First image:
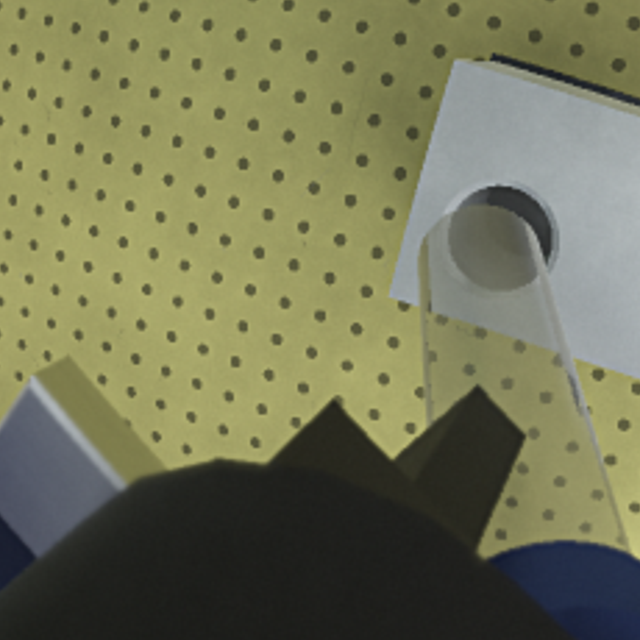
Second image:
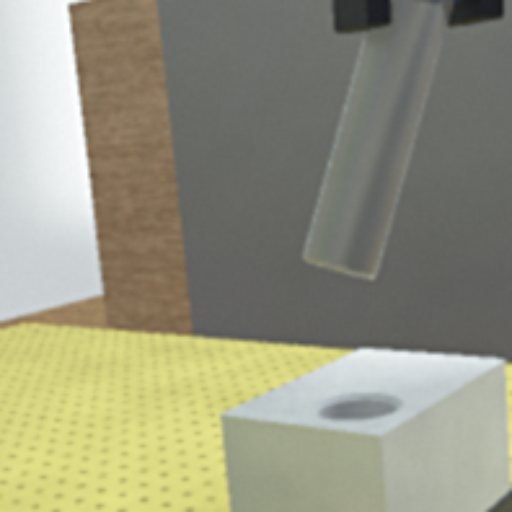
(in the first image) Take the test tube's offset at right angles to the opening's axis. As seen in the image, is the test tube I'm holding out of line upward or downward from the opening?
upward

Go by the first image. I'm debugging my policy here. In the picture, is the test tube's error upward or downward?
Upward

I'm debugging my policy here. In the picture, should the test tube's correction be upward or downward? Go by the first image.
Downward

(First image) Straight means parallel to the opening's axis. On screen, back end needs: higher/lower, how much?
Higher, 17°

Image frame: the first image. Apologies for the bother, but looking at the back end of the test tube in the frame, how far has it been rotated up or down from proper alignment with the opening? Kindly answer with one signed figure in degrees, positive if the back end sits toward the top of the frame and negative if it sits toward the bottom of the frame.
-17°

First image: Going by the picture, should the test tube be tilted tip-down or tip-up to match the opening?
tip-down

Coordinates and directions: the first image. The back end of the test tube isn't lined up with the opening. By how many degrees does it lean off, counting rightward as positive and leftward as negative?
+15°

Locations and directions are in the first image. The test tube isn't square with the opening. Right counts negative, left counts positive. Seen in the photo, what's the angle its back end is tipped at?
-15°

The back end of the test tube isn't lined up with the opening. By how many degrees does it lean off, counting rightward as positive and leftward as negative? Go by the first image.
+15°

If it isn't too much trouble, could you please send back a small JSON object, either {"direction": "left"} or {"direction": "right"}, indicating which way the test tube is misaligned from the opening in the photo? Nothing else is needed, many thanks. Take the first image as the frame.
{"direction": "right"}
